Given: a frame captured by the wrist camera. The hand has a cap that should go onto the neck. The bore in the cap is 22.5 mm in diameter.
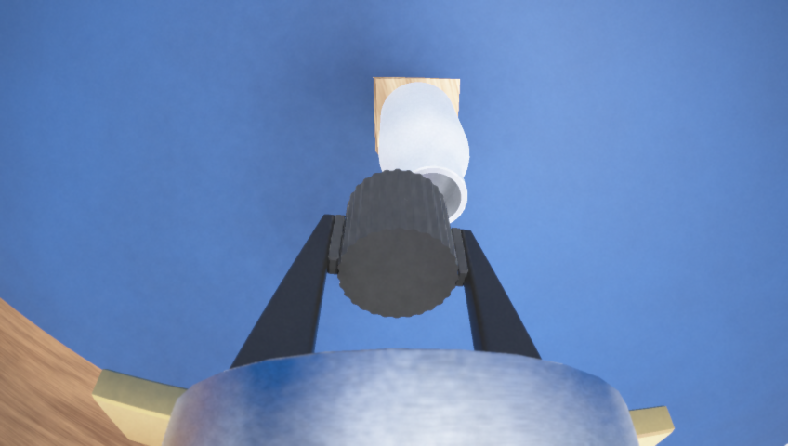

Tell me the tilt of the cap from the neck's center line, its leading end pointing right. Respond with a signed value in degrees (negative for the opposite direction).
0
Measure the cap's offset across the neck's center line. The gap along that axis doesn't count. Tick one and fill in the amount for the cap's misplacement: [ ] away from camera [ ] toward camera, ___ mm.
Away from camera, 1.2 mm
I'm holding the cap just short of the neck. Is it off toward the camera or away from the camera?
It's off away from the camera.
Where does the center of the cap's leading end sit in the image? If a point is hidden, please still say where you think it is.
(396, 213)
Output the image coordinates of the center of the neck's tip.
(431, 199)
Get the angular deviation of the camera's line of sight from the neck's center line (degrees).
32 degrees
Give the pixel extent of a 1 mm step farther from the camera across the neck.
3.0
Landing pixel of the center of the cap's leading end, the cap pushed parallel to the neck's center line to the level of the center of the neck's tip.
(396, 206)
